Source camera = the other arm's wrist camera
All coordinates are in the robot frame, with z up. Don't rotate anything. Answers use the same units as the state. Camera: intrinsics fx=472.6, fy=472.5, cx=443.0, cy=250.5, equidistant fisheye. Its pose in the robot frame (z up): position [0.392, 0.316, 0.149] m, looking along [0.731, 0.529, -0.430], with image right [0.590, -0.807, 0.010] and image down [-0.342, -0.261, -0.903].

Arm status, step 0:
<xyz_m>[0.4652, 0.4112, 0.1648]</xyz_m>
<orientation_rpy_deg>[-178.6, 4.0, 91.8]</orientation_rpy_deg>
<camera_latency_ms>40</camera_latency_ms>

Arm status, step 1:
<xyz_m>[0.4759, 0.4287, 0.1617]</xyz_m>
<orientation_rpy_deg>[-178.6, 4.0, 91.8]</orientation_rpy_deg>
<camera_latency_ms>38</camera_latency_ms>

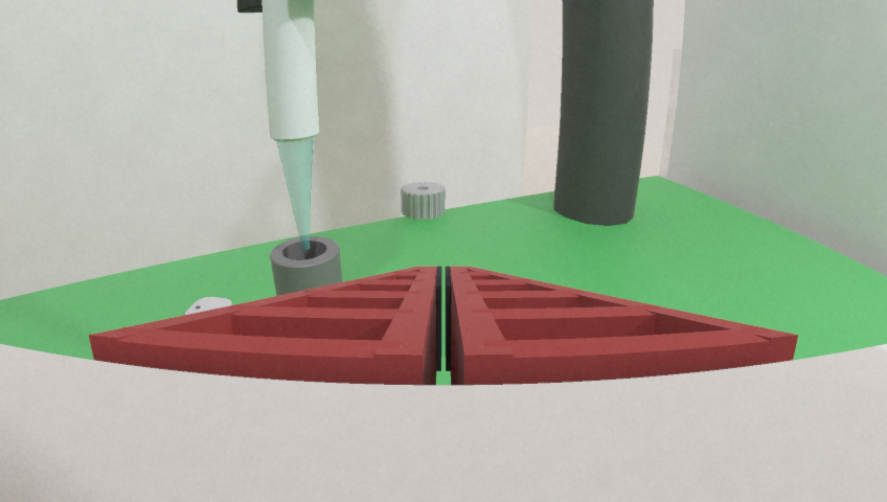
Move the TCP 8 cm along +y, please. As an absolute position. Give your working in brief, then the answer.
Now at [0.4759, 0.4287, 0.1617]
Move by [0.0000, 0.0800, 0.0000]
x: 0.4759 + 0.0000 = 0.4759
y: 0.4287 + 0.0800 = 0.5087
z: 0.1617 + 0.0000 = 0.1617
Answer: [0.4759, 0.5087, 0.1617]
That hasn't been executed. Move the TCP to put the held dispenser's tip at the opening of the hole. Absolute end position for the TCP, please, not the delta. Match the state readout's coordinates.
[0.4762, 0.4302, 0.1606]
